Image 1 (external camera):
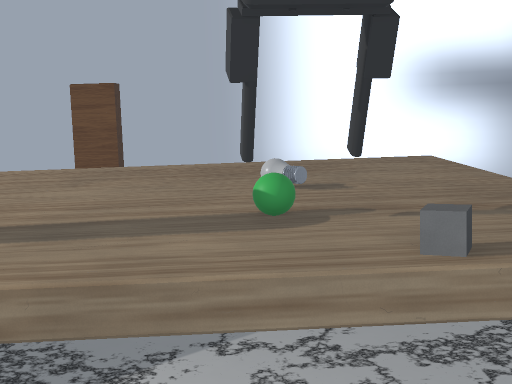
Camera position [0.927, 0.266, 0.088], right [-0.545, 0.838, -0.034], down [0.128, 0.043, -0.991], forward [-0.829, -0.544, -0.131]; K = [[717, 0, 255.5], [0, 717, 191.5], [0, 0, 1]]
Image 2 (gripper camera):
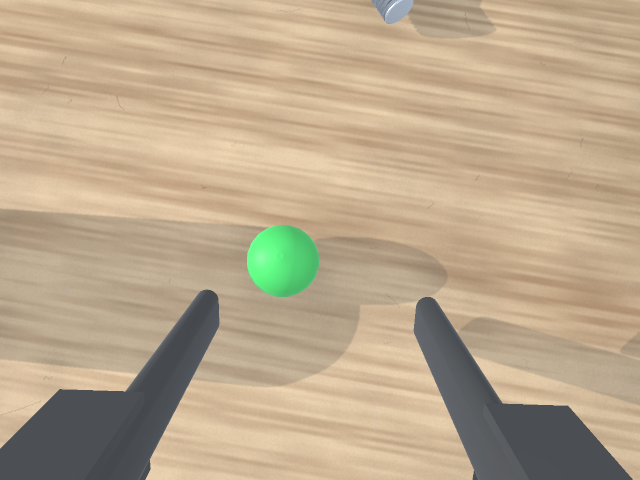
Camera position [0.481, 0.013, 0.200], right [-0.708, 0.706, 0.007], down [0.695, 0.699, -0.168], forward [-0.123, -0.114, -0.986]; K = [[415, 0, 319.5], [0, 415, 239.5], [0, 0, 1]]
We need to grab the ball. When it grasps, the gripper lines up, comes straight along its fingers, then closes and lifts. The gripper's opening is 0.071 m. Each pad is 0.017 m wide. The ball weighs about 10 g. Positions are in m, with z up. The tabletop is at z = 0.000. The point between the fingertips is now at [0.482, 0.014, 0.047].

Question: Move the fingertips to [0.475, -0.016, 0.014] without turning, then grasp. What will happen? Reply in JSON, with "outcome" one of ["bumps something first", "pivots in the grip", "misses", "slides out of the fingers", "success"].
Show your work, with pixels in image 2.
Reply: Open fingertips: [202, 253] and [359, 258]
Their height above the table: 0.014 m
Way in: clear.
The fingers overlap it by 0.019 m from their tips.
Width at the pads: 0.031 m
Once gripped, the pads press on it head-on.
Weight: about 10 g
Center of mass: [283, 260]
The pads can hold that.
Answer: {"outcome": "success"}

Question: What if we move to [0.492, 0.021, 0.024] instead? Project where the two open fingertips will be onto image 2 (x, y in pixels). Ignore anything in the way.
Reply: [225, 340] and [397, 346]

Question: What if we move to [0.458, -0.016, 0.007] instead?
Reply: [233, 229] and [383, 234]

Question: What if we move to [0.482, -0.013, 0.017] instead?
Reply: [194, 268] and [355, 273]

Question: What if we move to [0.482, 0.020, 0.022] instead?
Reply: [242, 322] and [412, 327]

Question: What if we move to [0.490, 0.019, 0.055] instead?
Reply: [206, 340] and [416, 347]

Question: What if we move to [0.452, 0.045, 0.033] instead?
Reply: [336, 314] and [515, 320]
